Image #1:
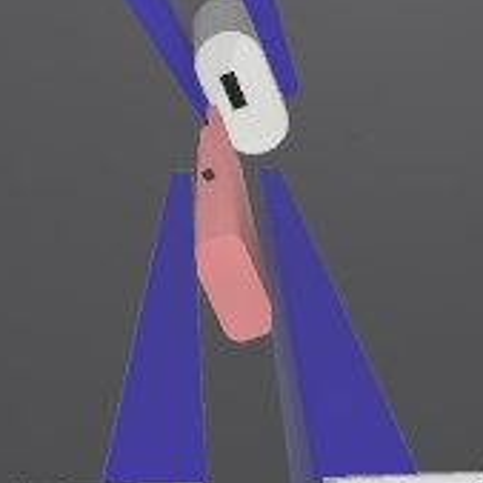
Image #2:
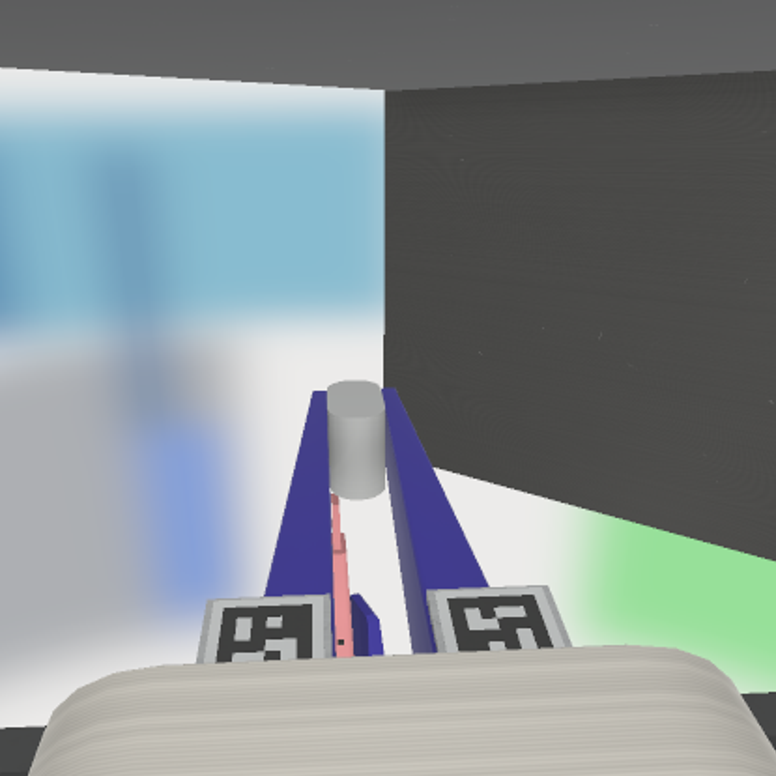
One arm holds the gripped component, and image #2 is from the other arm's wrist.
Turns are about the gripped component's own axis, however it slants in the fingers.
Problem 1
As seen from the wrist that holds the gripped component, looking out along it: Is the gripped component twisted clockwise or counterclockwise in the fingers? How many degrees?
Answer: 20.1° counterclockwise
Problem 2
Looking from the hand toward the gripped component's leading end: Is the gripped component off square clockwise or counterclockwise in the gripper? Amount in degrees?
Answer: 20.1° counterclockwise
